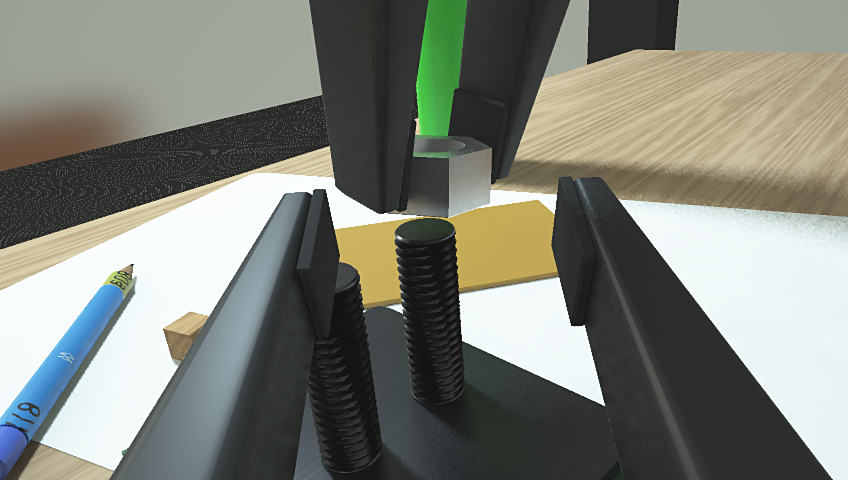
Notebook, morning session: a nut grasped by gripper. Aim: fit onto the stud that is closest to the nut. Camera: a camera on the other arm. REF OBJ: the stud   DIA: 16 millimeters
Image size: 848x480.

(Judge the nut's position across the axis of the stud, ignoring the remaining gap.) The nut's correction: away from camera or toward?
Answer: Away from the camera.

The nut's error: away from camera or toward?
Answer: Toward the camera.

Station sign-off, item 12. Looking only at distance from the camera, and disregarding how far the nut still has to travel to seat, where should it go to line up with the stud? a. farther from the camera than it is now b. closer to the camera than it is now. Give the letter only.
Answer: a

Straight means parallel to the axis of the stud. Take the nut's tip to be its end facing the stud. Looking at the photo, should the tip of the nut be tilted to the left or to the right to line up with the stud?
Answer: To the right.

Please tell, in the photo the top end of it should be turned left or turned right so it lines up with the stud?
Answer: left

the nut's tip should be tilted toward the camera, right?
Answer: no

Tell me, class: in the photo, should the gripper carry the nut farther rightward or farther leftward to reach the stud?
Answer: It should carry it farther leftward.

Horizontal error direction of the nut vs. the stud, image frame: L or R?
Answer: R
